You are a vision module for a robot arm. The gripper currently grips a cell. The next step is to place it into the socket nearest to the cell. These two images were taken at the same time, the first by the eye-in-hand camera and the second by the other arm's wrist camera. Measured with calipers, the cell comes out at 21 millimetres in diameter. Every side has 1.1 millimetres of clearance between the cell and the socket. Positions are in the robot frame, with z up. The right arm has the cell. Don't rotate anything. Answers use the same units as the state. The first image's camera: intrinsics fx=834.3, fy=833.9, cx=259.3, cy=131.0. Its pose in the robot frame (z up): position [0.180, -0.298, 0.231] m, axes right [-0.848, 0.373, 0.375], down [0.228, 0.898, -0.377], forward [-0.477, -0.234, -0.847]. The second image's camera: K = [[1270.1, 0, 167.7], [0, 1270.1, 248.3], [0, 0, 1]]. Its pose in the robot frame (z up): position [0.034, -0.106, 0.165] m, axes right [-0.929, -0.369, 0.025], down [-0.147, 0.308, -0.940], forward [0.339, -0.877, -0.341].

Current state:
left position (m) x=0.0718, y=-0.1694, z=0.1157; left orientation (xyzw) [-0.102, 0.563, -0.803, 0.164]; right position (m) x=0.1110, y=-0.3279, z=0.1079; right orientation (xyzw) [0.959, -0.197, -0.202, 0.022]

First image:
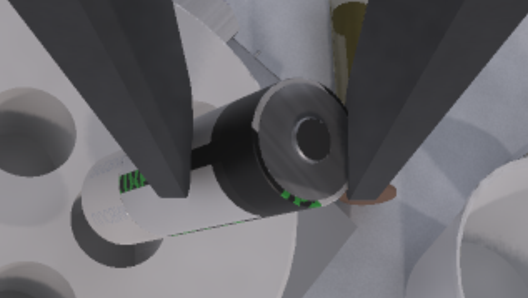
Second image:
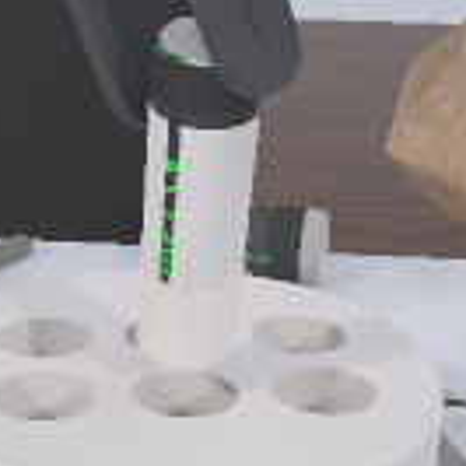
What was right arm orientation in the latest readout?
[0.959, -0.197, -0.202, 0.022]
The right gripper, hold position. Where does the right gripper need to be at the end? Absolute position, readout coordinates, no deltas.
x=0.1110, y=-0.3279, z=0.1079
